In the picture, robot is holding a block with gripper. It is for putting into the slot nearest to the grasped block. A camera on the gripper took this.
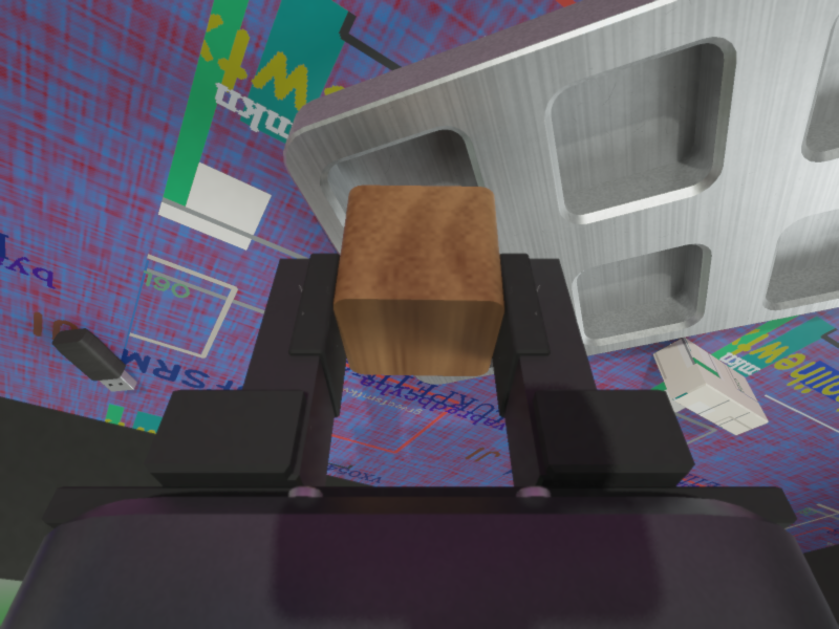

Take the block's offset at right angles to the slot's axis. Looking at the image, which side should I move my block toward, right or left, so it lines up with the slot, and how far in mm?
Left, 2.6 mm
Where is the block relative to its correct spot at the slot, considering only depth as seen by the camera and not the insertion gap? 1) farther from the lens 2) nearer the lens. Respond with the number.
2
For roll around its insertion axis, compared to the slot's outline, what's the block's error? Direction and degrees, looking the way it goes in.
Clockwise 19°
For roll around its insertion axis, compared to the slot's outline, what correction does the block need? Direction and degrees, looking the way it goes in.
Counterclockwise 19°
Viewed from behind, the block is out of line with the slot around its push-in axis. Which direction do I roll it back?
Counterclockwise
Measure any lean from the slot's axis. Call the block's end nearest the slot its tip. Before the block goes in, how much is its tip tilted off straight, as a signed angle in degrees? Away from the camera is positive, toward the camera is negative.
-10°
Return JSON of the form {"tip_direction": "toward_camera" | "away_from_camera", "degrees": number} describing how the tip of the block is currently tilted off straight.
{"tip_direction": "toward_camera", "degrees": 10}
